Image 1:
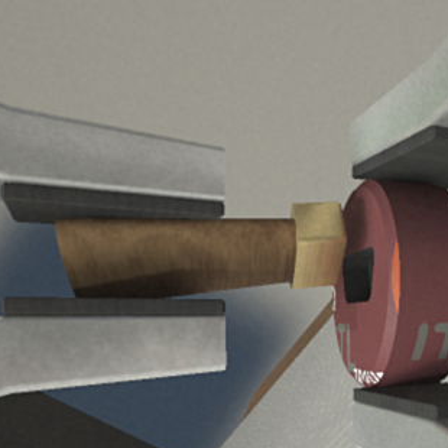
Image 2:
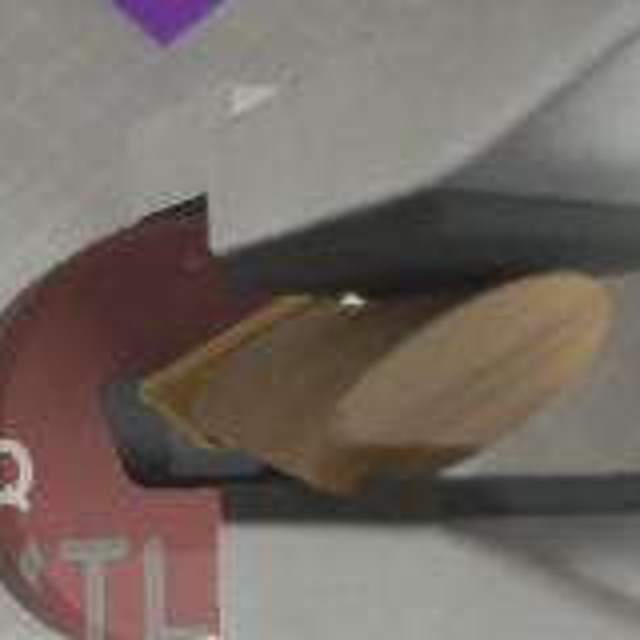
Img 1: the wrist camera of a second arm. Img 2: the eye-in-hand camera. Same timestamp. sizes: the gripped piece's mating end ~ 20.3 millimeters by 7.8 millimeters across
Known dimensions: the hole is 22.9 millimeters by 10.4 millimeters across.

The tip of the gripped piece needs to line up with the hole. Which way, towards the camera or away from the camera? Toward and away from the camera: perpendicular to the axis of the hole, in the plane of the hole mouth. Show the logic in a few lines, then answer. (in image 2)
Image 2: tip at [251, 366], hole at [223, 431]
Image 1: tip at [337, 248], hole at [357, 277]
Let g be the gap along the axis, d the offset away from image 2's camera, and s the offset downward in image 2
s ≈ -5.1 mm
In image 2 it looks 3.3 mm out along the axis: 0.31 g + 0.95 d + 0.05 s = 3.3
In image 1 it looks 4.0 mm out along the axis: 0.96 g - 0.28 d - 0.07 s = 4.0
Solving: g = 4.5 mm, d = 2.3 mm
Final answer: Towards
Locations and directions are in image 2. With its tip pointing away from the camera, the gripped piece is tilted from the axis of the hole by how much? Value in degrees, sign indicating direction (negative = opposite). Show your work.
Tip at [251, 366]
30 mm back along its center line: [372, 376]
If it were straight, that would be at [386, 333]
The difference has a component of 20.4 px towards the camera
At about 12.65 px/mm, that's 20.4 / 12.65 = 1.6 mm
Its back end leans asin(1.6 / 30) = 3° that way, so its tip points away from the camera
Final answer: 3
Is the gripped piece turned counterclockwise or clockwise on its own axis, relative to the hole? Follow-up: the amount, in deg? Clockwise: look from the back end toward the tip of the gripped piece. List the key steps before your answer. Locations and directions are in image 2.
Across its tip, its midline runs from [230, 330] to [271, 403]
Matched to the hole, that would run from [251, 324] to [250, 409]
So it's rolled about 31° counterclockwise
Final answer: 31 degrees counterclockwise
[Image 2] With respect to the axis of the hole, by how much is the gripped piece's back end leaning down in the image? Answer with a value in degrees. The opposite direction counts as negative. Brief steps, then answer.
Tip at [251, 366]
30 mm back along its center line: [372, 376]
If it were straight, that would be at [386, 333]
The difference has a component of 39.2 px down in the image
At about 13.93 px/mm, that's 39.2 / 13.93 = 2.8 mm
Its back end leans asin(2.8 / 30) = 5° that way, so its tip points up in the image
Final answer: 5
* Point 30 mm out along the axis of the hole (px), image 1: [199, 273]
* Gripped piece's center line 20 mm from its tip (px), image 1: [232, 255]
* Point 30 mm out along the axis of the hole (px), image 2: [348, 412]
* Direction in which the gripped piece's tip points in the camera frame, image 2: [-0.37, -0.13, 0.92]
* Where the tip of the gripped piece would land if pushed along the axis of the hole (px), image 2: [235, 370]
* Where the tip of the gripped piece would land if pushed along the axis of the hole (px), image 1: [358, 249]
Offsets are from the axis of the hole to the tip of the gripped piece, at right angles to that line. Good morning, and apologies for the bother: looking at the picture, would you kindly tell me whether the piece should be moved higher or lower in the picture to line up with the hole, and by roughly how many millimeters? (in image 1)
Lower, by 5.6 mm
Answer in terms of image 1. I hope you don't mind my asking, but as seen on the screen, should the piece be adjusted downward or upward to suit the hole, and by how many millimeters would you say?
Downward, 5.6 mm
